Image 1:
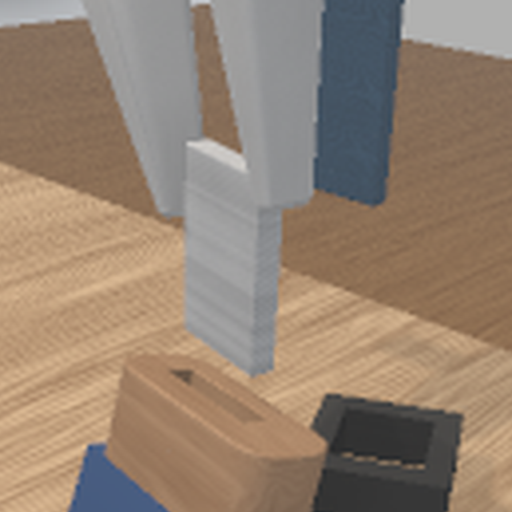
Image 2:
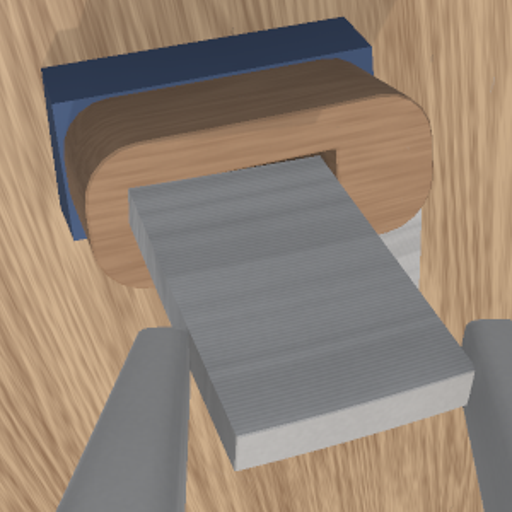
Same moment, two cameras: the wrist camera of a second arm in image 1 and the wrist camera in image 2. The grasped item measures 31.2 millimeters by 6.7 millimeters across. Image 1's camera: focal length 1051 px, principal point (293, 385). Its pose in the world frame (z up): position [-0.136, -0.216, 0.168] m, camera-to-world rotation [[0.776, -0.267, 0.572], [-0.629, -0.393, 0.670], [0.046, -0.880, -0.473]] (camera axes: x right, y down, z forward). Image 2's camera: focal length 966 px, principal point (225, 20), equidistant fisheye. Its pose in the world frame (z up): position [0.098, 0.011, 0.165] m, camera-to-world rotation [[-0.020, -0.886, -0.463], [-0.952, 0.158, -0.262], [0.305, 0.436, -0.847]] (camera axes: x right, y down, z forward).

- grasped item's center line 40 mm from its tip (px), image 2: (328, 367)
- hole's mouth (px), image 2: (248, 190)
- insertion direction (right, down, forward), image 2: [-0.29, -0.20, 0.94]
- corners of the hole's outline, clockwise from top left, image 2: (152, 187), (336, 149), (339, 191), (158, 231)
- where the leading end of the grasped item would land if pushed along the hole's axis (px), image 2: (209, 168)
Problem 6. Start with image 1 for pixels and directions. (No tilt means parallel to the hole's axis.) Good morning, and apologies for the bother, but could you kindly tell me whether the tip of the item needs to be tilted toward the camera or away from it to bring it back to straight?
Toward
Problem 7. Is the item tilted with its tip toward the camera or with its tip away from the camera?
It's tilted 10° with its tip away from the camera.
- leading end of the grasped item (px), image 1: (227, 349)
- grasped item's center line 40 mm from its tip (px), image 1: (232, 198)
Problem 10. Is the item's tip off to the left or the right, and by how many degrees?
The right, 10°
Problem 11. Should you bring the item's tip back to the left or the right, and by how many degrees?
The left, 10°
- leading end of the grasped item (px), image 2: (225, 188)
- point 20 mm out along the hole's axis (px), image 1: (234, 318)
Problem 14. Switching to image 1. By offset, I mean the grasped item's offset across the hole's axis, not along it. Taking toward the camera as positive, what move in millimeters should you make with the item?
8.4 mm
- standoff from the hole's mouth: 9.4 mm
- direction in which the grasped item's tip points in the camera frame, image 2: [-0.32, -0.43, 0.84]
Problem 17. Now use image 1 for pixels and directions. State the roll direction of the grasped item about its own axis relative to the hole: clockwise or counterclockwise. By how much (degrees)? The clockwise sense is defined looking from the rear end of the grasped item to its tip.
clockwise, 3°
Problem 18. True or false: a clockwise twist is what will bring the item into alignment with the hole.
False
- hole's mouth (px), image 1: (217, 393)
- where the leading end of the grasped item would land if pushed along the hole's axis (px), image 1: (219, 383)
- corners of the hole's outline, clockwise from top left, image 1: (167, 369), (193, 368), (269, 419), (243, 422)
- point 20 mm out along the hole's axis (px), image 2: (290, 238)
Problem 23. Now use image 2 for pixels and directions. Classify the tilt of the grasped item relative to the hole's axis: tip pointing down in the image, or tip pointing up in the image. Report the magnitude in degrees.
up, 14°
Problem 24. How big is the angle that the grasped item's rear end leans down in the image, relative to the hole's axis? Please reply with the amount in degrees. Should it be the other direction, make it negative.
14
